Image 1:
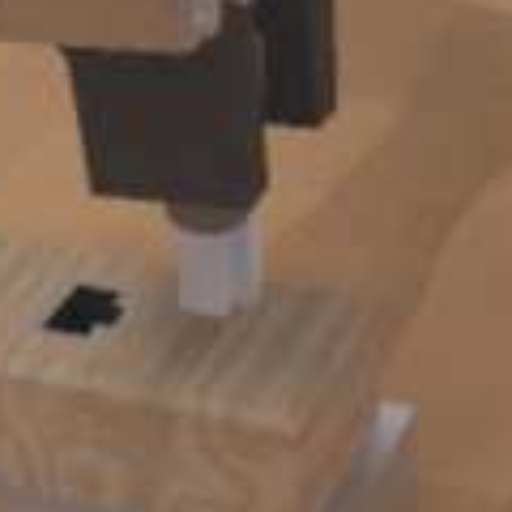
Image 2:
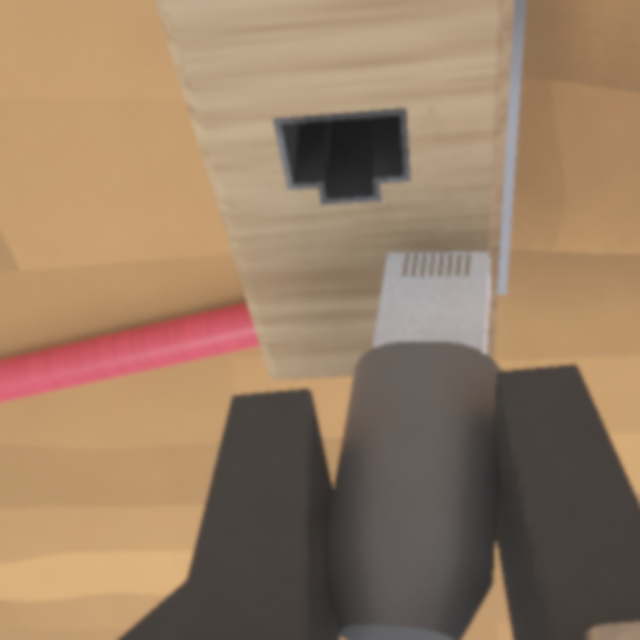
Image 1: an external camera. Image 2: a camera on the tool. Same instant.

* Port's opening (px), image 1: (82, 310)
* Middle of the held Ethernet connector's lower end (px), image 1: (217, 288)
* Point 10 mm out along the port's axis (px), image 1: (76, 246)
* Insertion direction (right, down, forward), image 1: [0.08, 0.87, 0.49]
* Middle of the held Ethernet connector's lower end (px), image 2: (440, 271)
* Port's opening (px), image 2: (344, 150)
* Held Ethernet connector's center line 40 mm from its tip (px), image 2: (403, 594)
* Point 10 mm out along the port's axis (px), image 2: (341, 212)
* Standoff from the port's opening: 1 mm
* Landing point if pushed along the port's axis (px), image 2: (439, 265)
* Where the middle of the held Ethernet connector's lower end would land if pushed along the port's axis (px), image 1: (217, 295)
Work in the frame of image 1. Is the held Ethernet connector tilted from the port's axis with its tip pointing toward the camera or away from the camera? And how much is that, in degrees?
Away, 9°
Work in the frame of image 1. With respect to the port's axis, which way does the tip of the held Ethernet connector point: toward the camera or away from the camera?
Away
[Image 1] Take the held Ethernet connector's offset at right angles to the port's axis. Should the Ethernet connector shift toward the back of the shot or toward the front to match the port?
Toward the front
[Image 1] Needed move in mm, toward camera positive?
2 mm
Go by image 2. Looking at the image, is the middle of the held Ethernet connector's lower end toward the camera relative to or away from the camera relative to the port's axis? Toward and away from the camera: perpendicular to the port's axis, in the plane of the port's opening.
Away
